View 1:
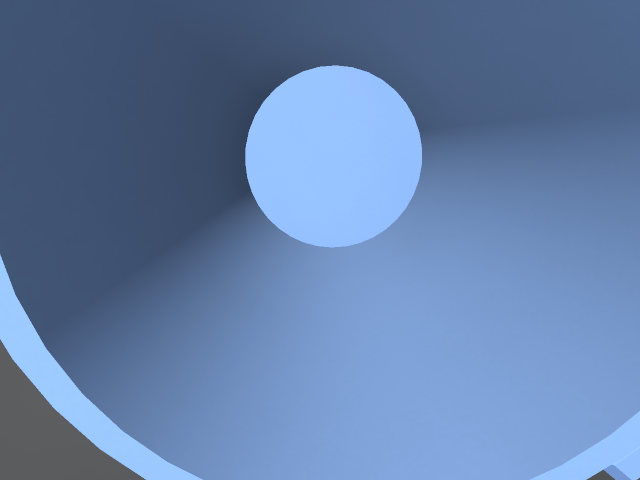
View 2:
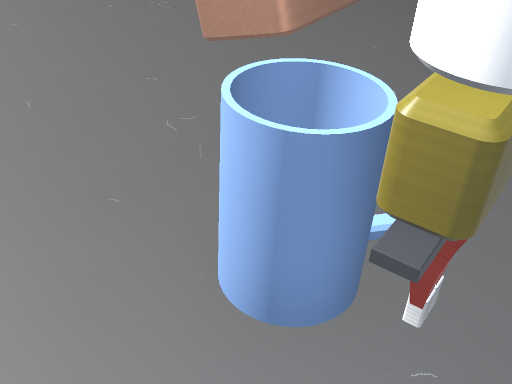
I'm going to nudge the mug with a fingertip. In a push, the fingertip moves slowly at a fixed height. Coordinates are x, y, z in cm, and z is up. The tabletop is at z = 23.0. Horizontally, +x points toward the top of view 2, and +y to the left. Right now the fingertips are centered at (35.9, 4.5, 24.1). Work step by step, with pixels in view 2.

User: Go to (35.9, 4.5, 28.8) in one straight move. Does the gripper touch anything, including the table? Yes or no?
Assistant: Path of the gripper's tip: (419, 310) to (445, 228)
Height above the table: 1.1 cm to 5.8 cm
Nothing is in the way.
Answer: No
